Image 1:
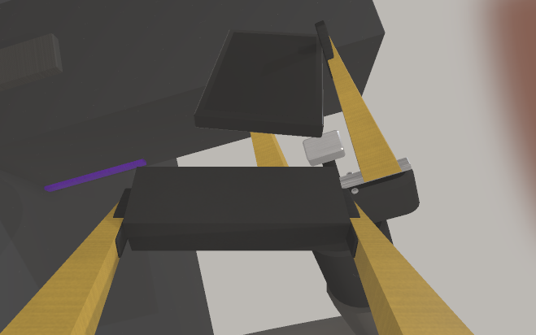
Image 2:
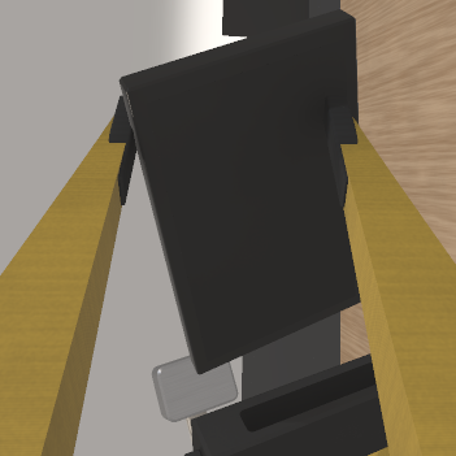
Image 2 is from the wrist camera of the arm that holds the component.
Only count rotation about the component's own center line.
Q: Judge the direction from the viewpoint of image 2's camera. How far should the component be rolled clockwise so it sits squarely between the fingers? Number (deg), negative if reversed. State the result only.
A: +24
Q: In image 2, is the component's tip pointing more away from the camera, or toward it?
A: away
